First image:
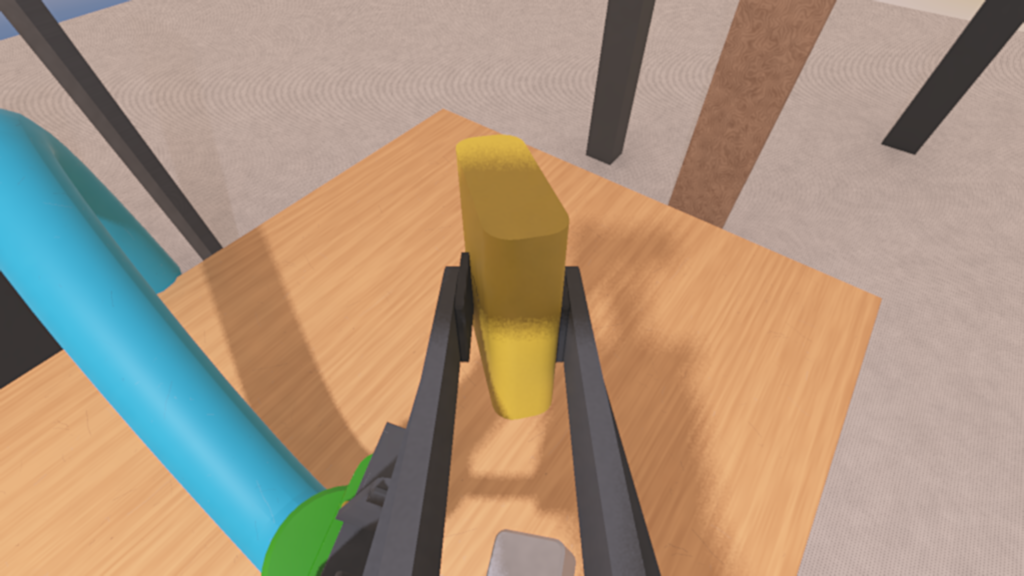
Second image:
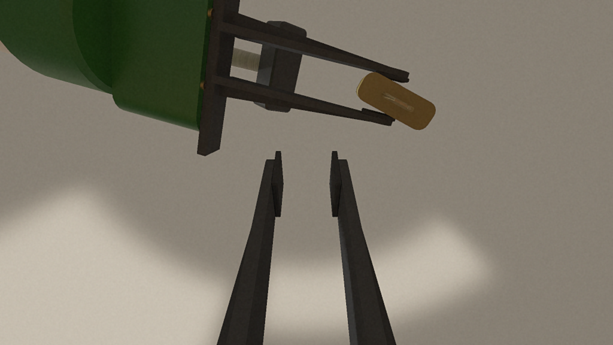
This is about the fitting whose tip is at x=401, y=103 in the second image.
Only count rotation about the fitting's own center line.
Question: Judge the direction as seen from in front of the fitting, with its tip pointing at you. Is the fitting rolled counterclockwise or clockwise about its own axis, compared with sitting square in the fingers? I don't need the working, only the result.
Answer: Clockwise
